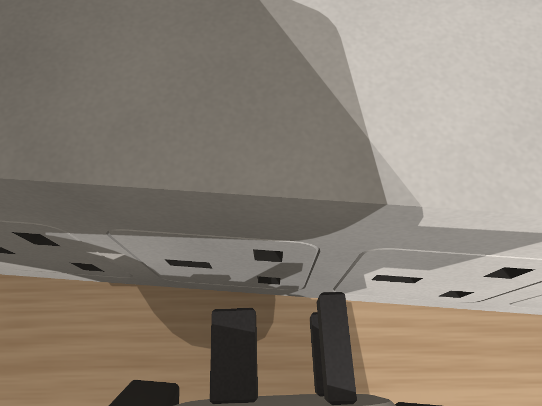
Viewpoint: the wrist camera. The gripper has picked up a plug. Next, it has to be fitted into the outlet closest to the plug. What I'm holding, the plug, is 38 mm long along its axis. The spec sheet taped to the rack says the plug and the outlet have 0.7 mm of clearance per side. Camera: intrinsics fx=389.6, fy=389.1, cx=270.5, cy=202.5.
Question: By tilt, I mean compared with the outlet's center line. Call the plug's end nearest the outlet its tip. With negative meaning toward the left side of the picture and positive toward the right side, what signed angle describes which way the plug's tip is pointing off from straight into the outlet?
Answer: -6°
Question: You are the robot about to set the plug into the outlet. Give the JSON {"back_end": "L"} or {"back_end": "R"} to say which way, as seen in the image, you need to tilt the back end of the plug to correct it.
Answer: {"back_end": "L"}
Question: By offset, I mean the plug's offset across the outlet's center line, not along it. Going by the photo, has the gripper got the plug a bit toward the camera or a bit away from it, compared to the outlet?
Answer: A bit toward the camera, 6.5 mm.
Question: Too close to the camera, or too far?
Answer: Too close.
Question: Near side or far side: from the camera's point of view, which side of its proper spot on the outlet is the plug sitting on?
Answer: Near side
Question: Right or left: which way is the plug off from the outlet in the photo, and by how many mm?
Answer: Right, 10.7 mm
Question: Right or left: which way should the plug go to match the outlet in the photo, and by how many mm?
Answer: Left, 10.7 mm
